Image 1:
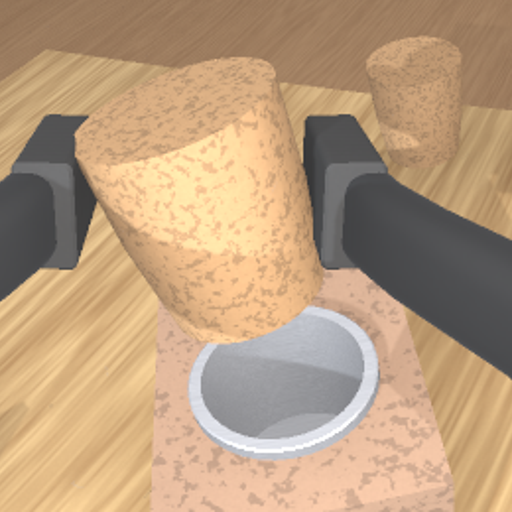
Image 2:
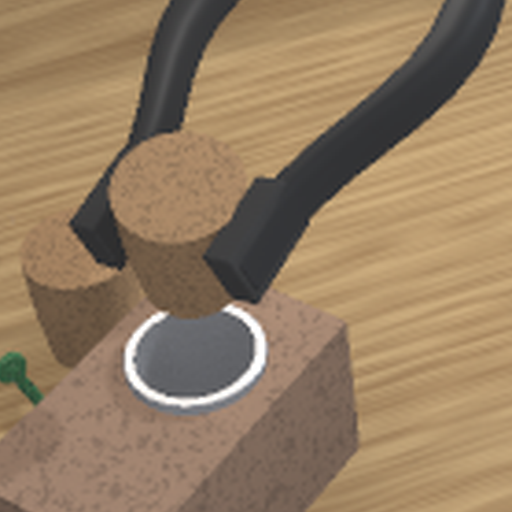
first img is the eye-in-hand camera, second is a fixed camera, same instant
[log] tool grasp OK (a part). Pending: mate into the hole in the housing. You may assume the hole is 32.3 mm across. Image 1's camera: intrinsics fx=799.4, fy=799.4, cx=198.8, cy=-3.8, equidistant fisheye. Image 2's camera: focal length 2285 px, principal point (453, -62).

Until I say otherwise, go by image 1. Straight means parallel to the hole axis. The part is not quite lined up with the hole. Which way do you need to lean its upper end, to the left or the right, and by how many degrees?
To the right, 6°
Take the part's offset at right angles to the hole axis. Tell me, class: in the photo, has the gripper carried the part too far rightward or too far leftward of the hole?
It has carried it too far leftward.
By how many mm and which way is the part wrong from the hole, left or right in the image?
2 mm left
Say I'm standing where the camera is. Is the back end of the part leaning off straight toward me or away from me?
Away
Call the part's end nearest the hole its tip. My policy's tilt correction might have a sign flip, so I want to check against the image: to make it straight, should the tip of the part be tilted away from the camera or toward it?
The tip should be tilted away from the camera.
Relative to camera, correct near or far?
Far
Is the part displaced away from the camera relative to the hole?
No
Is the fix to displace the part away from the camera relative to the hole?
Yes
